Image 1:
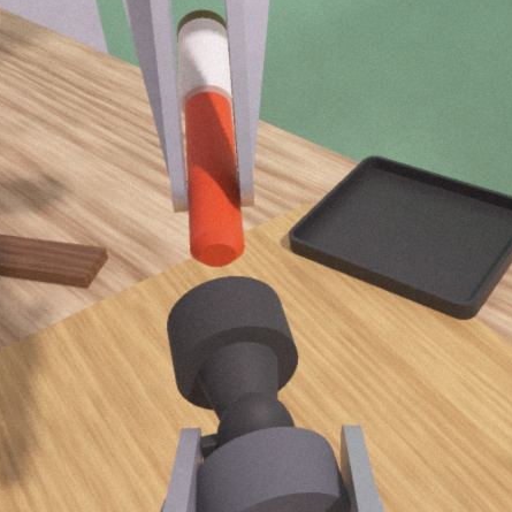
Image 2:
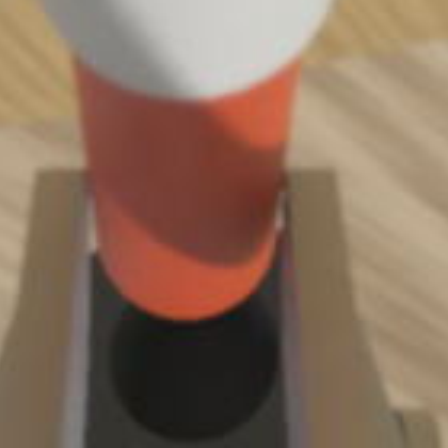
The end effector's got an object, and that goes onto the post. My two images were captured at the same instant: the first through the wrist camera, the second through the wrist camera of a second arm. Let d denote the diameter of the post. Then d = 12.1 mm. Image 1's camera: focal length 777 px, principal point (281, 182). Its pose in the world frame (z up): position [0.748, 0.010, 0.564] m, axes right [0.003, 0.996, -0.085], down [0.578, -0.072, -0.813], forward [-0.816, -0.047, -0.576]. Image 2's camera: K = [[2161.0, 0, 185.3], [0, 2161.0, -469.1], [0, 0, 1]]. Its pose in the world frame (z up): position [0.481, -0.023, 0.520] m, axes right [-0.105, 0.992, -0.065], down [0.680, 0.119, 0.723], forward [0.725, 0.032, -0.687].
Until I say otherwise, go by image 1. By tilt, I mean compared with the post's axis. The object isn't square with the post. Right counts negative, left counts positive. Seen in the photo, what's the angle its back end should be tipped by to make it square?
8°
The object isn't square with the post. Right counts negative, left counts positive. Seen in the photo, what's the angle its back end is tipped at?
-8°
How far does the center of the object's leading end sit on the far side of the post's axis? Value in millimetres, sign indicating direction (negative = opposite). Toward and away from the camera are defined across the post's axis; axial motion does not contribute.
-3.9
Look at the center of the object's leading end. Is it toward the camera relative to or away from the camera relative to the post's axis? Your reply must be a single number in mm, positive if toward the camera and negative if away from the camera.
3.9
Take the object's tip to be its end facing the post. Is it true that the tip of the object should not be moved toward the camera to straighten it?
No
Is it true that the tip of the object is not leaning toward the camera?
Yes
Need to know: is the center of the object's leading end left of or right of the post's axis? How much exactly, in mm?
0.5 mm right
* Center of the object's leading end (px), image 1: (224, 318)
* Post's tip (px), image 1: (217, 255)
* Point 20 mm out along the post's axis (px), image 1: (223, 333)
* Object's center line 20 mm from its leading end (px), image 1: (245, 399)
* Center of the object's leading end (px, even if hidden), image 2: (193, 353)
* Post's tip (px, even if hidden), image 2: (185, 232)
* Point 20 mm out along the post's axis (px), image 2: (185, 302)
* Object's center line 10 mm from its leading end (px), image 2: (210, 401)
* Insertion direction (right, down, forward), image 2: [0.00, -0.54, -0.84]
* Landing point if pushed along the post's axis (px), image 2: (194, 292)
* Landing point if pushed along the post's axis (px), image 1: (219, 243)
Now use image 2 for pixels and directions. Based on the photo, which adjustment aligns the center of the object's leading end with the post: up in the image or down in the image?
Up
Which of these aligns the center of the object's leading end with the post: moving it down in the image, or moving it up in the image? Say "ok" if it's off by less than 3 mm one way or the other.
Up
